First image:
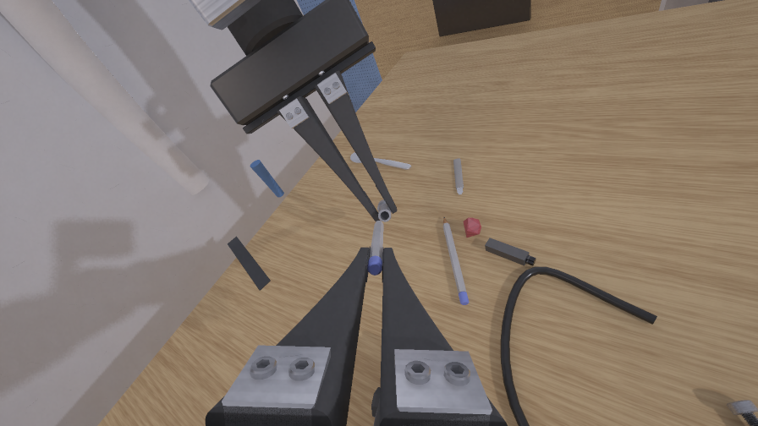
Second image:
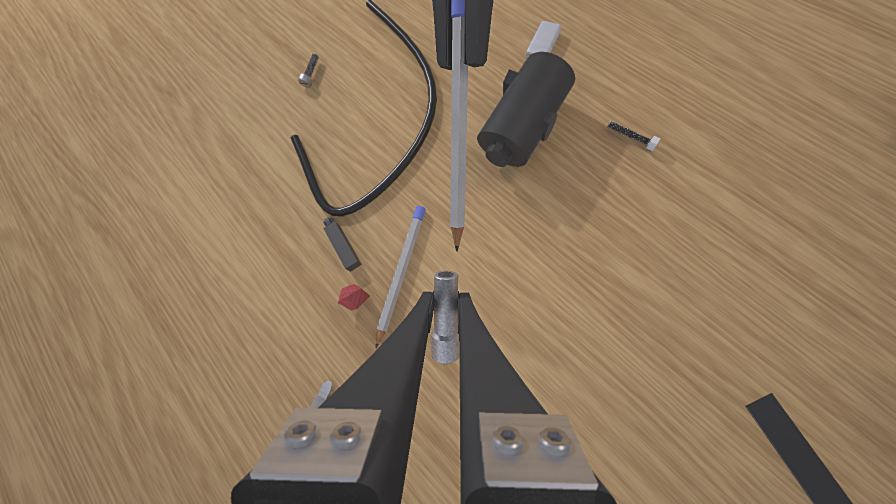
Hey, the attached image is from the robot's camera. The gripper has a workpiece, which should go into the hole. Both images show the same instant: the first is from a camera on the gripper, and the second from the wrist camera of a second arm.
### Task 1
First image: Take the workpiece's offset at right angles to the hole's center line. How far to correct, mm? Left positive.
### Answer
-5 mm
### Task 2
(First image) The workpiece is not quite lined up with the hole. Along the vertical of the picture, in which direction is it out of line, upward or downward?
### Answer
Downward
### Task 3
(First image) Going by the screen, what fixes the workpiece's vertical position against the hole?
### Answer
Bring it higher
